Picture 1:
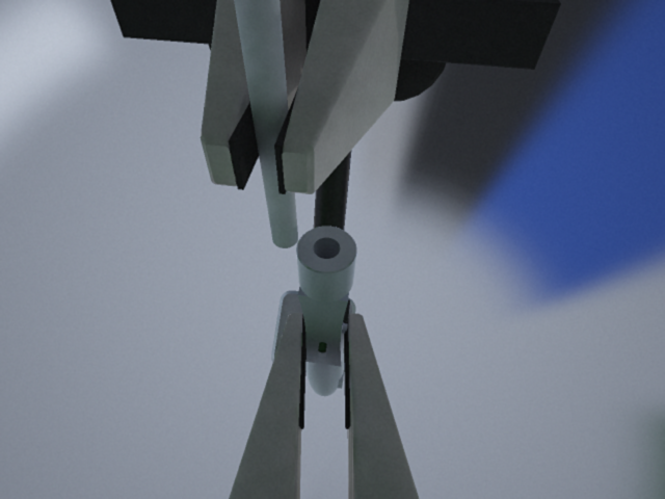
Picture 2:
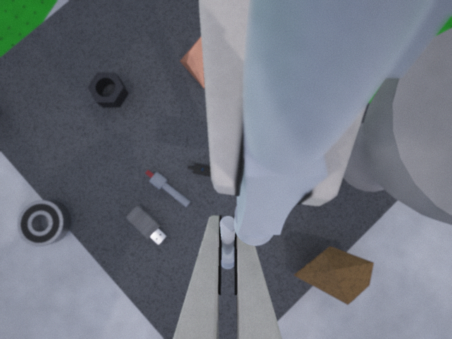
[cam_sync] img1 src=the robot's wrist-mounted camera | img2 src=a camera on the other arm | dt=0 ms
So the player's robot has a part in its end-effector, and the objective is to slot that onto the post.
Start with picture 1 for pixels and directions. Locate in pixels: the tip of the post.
[285, 238]
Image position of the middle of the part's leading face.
[326, 248]
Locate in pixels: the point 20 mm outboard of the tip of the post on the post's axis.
[291, 291]
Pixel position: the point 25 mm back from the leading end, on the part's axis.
[325, 307]
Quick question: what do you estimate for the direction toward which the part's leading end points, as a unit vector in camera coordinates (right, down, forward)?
[0.02, -0.62, -0.79]
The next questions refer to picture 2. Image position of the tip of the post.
[227, 223]
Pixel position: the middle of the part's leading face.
[254, 225]
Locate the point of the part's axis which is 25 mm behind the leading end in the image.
[263, 198]
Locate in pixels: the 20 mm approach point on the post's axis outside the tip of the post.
[228, 204]
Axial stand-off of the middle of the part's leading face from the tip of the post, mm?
3.0 mm
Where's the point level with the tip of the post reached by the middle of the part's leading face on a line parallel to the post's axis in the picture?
[253, 227]
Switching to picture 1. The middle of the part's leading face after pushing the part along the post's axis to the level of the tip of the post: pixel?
[326, 238]
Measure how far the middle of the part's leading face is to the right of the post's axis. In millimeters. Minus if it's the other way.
8.3
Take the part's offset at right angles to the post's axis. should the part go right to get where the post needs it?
no
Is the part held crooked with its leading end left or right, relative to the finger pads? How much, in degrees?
0°
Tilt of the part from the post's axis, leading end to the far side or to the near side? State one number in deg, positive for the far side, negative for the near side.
0
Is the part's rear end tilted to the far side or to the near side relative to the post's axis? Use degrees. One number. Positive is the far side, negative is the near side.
0
